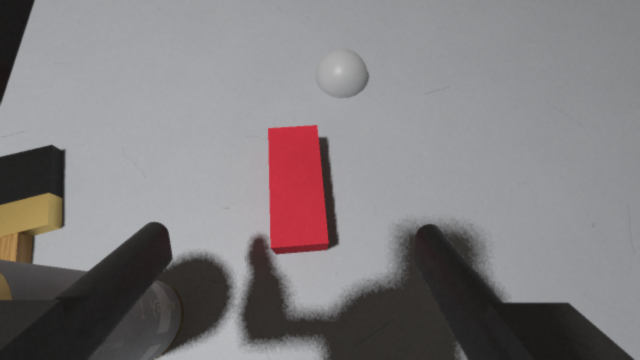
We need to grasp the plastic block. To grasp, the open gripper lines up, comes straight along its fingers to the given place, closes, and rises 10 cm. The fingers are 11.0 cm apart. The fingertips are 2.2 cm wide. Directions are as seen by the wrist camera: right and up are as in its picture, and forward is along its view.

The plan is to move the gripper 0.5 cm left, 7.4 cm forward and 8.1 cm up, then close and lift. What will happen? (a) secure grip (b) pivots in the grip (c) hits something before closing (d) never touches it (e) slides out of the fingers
d
